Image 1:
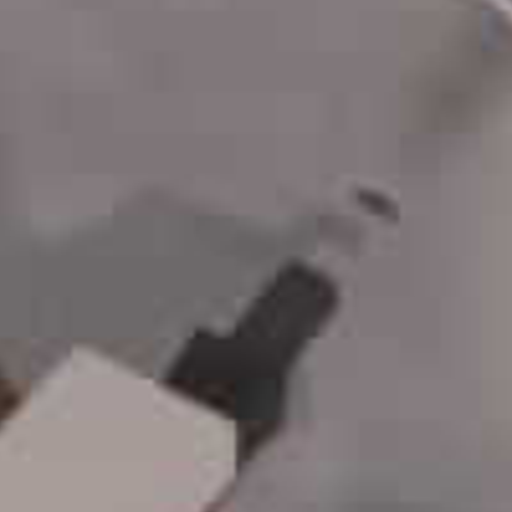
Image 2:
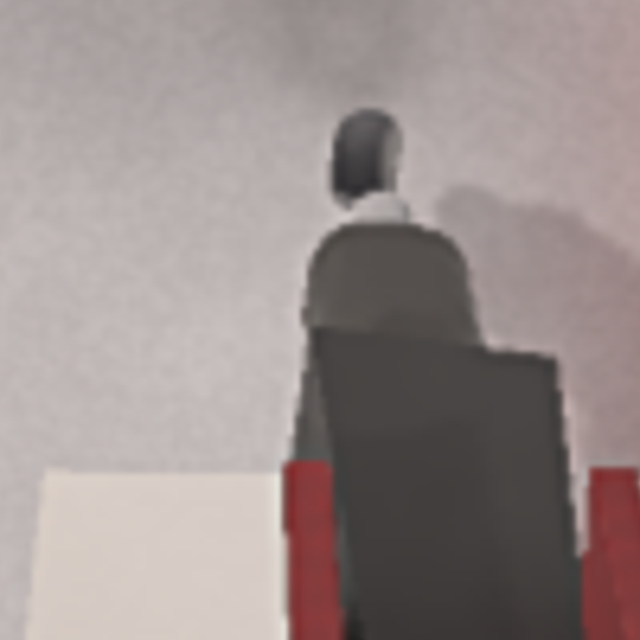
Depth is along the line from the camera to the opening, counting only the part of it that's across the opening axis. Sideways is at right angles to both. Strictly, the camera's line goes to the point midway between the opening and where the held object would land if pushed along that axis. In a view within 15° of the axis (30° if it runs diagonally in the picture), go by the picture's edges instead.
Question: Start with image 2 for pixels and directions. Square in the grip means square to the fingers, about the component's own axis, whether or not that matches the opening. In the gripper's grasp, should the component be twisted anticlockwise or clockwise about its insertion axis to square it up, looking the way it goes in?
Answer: Anticlockwise
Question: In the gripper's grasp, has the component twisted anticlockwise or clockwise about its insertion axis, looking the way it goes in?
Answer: Clockwise
